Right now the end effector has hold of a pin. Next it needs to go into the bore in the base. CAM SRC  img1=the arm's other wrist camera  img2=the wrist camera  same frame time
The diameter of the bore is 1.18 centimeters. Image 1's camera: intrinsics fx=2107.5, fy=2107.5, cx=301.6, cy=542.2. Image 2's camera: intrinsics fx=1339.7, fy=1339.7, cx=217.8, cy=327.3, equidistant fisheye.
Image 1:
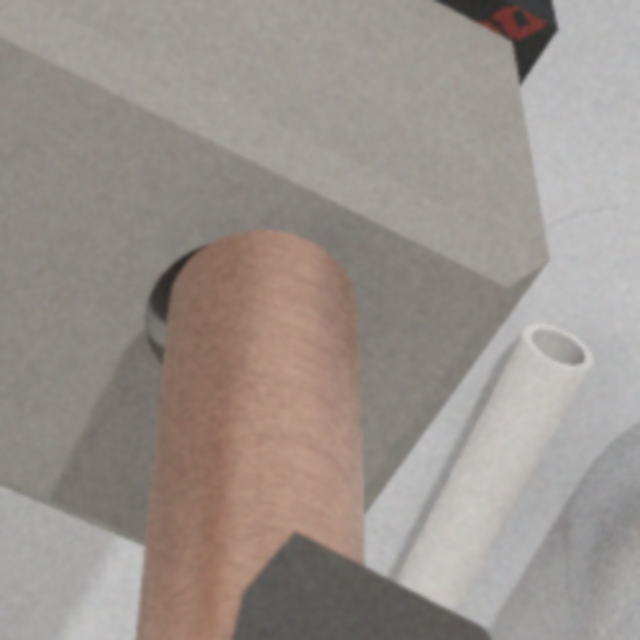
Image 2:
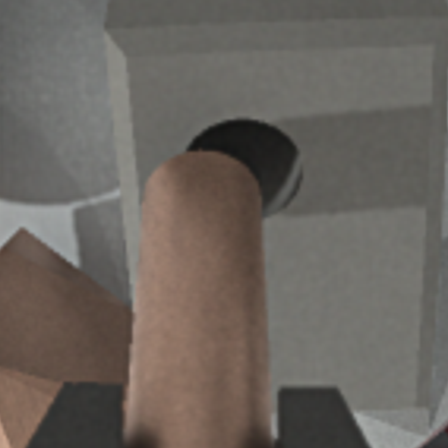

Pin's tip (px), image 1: [263, 313]
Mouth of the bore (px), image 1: [240, 323]
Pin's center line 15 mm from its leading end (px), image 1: [258, 464]
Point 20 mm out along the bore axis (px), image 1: [231, 523]
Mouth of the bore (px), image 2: [241, 171]
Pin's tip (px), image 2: [202, 201]
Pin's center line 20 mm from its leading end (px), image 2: [200, 334]
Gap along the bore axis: 4.4 mm
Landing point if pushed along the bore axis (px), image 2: [202, 176]
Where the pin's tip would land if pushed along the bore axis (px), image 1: [264, 274]
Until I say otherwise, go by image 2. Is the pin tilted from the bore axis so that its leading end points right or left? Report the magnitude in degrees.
Left, 0.2 degrees
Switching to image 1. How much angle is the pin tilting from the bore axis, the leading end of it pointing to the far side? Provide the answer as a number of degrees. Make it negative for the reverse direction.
-0.1
